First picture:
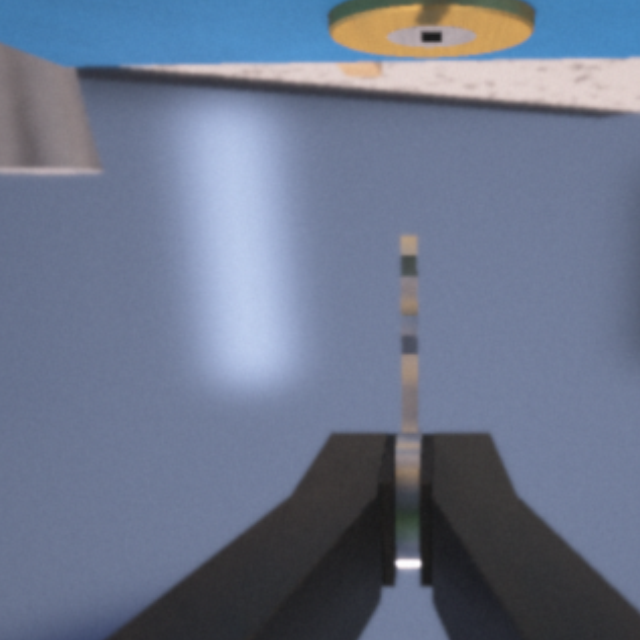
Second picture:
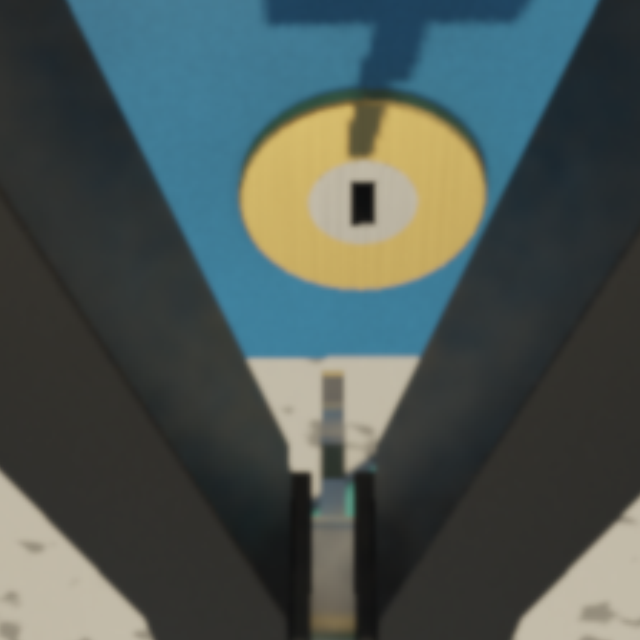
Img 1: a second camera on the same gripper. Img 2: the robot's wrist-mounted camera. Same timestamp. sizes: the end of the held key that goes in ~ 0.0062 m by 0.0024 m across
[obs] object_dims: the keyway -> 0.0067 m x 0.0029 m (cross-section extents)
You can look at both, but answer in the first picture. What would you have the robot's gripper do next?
Swing the held key's tail end 12 degrees away from the camera, pivoting on its tip. Shift the held key 3.7 mm right and 0.9 mm away from the camera. Then push it straight in.
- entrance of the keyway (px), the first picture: (431, 36)
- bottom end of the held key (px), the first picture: (409, 236)
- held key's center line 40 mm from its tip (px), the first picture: (410, 504)
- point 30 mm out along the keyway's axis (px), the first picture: (435, 264)
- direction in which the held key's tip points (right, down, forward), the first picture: [0.00, -0.99, -0.13]
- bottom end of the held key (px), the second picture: (332, 377)
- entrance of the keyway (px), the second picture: (362, 203)
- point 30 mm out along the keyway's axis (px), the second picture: (369, 413)
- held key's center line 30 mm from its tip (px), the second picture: (332, 583)
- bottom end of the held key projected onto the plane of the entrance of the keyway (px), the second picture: (329, 196)
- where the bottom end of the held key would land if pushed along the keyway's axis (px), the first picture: (404, 35)
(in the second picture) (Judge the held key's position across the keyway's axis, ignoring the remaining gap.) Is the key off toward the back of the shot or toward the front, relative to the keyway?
Toward the front
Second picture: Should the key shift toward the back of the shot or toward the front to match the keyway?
Toward the back
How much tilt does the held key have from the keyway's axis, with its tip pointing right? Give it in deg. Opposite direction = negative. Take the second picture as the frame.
0
